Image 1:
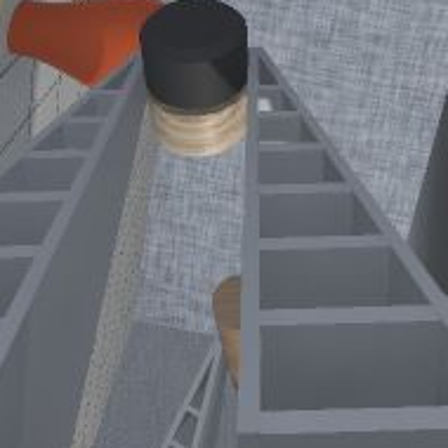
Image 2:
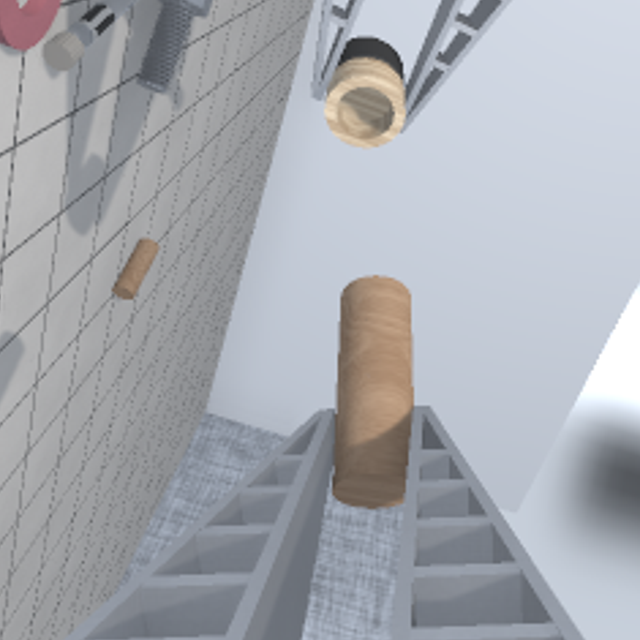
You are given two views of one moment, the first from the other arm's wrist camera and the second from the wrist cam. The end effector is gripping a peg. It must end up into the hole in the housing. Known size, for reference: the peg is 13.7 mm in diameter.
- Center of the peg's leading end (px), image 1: (238, 301)
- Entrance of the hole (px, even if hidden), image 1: (201, 119)
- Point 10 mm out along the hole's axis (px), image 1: (205, 155)
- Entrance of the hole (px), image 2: (365, 113)
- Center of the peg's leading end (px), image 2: (376, 297)
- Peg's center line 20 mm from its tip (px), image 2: (375, 384)
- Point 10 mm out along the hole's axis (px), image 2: (364, 134)
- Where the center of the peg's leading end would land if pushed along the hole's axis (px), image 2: (377, 128)
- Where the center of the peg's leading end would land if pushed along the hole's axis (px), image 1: (225, 109)

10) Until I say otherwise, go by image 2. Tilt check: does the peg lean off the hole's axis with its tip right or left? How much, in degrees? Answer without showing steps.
0°

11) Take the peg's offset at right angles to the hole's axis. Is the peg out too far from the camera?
Yes

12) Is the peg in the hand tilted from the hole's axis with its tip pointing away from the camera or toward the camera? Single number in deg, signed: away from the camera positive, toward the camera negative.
-9

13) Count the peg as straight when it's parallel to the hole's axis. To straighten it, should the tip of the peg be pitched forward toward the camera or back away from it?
The tip should be pitched back away from the camera.
